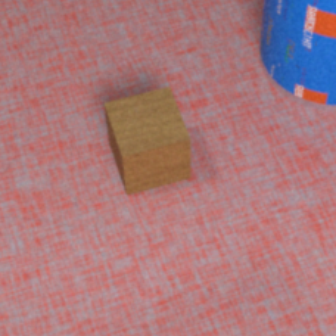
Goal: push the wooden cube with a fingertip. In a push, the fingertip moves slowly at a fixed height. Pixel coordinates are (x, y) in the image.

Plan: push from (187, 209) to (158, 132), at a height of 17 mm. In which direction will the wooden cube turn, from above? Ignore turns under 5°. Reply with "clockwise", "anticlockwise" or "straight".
anticlockwise
